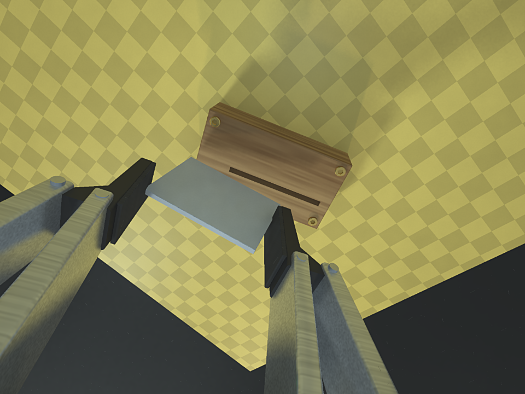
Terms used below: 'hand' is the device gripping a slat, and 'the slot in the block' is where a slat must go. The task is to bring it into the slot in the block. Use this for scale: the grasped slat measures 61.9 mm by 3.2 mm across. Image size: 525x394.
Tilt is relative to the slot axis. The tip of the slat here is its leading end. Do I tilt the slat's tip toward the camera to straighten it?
No.
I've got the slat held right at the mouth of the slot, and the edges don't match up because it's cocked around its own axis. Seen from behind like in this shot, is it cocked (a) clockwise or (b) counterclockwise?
a
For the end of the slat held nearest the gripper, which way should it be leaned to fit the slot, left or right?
right
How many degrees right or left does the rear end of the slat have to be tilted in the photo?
11° right.
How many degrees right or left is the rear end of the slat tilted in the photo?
11° left.
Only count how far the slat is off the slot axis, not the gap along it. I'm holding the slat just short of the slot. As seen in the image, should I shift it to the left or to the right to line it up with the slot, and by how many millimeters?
To the right, 25 mm
